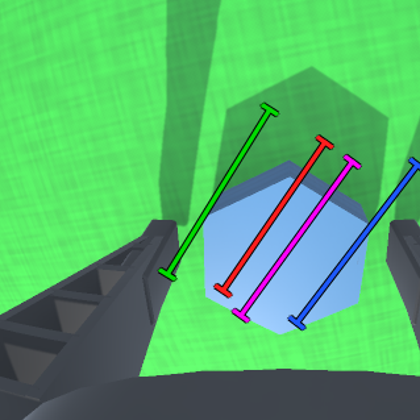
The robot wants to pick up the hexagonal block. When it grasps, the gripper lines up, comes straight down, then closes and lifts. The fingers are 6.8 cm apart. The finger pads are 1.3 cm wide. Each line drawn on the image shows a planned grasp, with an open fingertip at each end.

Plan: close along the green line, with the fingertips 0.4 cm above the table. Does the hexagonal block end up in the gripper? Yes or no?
No
